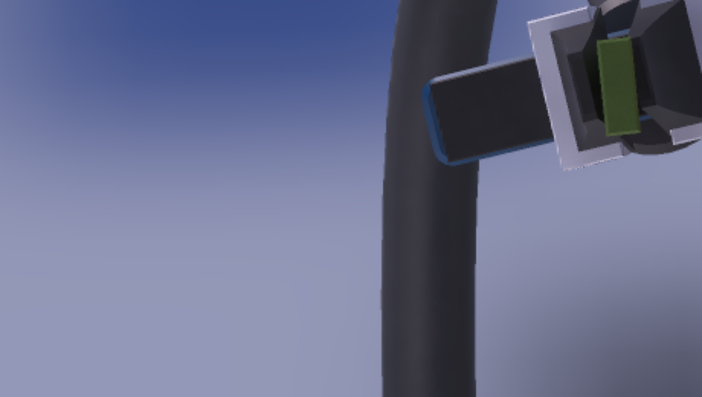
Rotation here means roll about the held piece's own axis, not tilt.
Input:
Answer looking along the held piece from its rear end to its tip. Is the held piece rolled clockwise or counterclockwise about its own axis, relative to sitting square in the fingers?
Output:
counterclockwise
